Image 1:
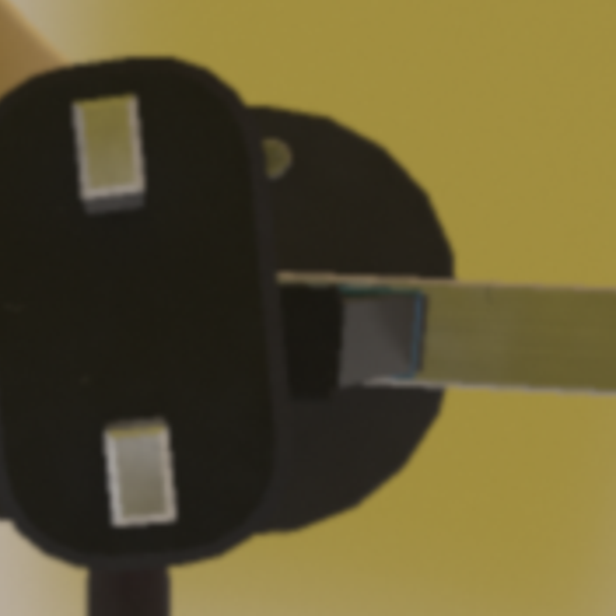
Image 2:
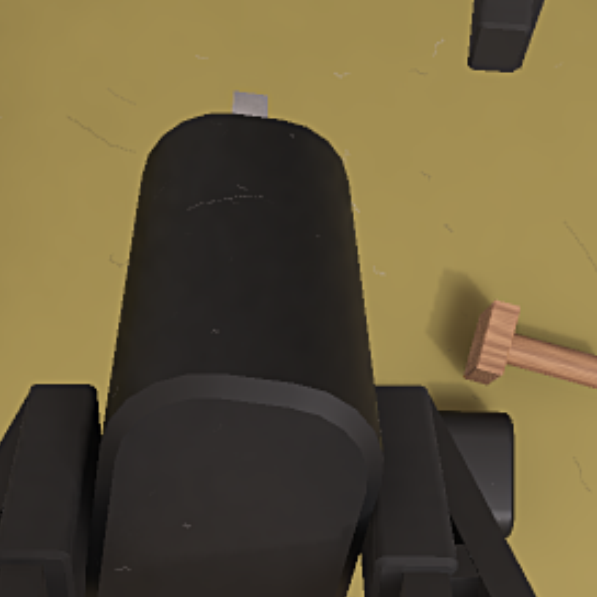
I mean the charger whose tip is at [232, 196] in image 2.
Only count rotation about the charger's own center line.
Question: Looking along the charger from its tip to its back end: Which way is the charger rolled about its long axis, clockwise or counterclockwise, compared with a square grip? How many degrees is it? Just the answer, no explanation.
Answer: counterclockwise, 9 degrees
